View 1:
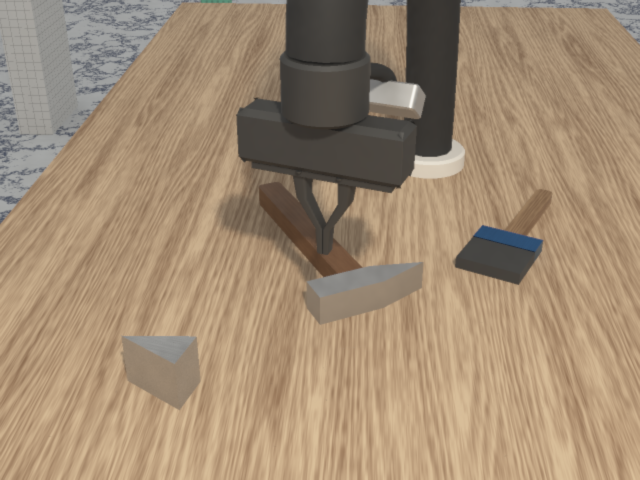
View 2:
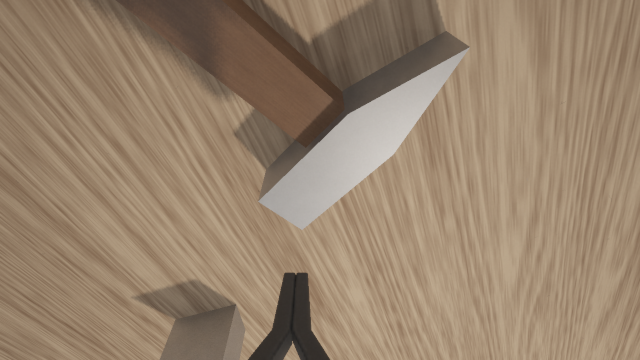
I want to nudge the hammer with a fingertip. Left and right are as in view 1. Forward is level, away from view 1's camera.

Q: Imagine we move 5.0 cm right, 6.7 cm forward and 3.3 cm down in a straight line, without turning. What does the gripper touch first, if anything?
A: Nothing
